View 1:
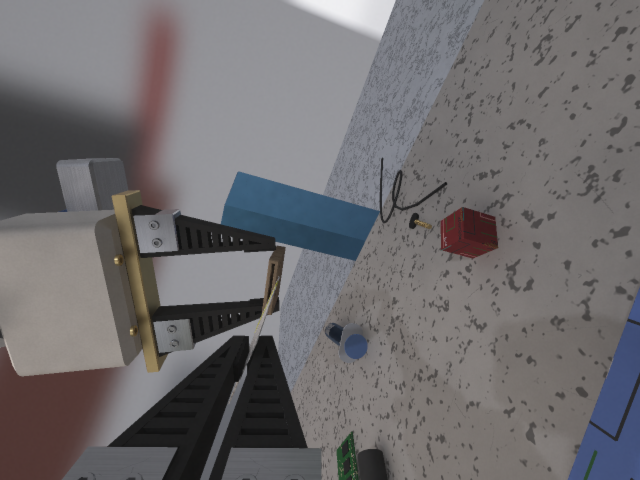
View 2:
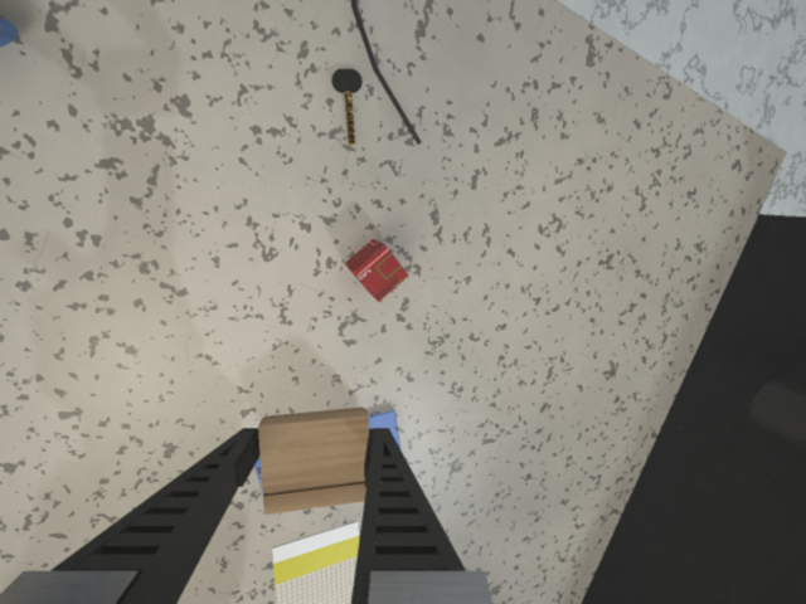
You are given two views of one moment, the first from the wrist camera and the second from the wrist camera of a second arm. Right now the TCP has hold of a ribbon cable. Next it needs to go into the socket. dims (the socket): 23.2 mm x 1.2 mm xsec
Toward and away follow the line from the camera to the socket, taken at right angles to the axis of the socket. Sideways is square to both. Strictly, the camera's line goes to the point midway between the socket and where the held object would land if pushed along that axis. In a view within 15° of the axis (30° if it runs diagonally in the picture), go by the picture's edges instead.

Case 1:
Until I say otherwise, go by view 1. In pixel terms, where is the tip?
(269, 299)
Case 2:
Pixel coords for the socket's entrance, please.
(270, 288)
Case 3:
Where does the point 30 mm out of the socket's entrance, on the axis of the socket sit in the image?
(256, 321)
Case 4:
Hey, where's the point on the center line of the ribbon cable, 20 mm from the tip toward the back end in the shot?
(260, 323)
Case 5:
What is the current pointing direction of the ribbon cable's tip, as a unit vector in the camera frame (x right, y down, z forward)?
[0.01, -0.26, 0.97]
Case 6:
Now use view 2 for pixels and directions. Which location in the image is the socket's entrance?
(319, 503)
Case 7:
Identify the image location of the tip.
(317, 534)
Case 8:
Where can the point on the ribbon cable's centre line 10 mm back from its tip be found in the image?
(318, 569)
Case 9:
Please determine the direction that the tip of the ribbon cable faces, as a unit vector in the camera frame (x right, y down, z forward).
[-0.02, -0.99, -0.11]
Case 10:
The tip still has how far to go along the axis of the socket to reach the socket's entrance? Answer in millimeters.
9.1 mm
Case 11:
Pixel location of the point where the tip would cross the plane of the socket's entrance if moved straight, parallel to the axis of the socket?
(315, 501)
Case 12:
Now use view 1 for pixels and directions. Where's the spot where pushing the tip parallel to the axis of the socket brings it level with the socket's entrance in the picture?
(272, 290)
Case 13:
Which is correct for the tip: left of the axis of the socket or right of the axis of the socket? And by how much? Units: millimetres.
1.5 mm right
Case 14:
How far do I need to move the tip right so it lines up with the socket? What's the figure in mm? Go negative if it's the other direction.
-1.5
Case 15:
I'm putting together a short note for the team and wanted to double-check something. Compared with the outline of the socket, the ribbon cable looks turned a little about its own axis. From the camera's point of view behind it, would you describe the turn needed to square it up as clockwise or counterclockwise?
Counterclockwise
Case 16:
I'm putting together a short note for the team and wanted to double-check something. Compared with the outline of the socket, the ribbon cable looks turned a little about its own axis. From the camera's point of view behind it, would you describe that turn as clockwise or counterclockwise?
Clockwise
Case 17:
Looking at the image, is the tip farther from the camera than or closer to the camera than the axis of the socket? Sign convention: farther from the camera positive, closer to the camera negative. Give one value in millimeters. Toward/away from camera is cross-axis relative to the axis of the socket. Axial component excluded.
0.8
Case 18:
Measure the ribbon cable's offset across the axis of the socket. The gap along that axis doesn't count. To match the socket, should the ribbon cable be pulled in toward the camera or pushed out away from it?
Pulled in
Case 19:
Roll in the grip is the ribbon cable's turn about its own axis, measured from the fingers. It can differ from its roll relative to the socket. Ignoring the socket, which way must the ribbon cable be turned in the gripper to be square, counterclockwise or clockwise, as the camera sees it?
It must be turned counterclockwise in the gripper.
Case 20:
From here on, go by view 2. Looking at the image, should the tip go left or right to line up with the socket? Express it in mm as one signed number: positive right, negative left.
1.0
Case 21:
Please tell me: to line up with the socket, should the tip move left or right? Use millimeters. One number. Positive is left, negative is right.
-1.0
